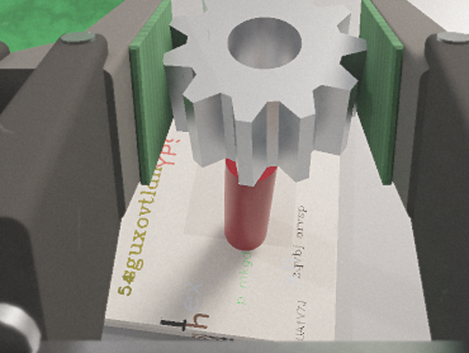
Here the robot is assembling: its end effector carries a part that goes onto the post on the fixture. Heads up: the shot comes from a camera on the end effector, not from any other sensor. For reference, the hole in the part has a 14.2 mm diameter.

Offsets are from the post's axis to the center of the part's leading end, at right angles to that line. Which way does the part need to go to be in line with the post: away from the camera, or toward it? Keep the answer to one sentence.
It needs to go away from the camera.
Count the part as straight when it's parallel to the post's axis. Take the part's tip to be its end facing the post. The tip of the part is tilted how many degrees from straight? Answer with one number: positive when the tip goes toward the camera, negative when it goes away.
+5°
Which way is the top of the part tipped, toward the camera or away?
away
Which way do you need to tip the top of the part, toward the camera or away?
toward
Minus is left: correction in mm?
-2 mm
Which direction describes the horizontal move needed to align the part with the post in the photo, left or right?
Left
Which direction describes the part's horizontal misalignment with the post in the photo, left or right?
Right
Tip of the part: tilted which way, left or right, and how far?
4° to the right
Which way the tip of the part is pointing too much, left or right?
It points too much to the right.
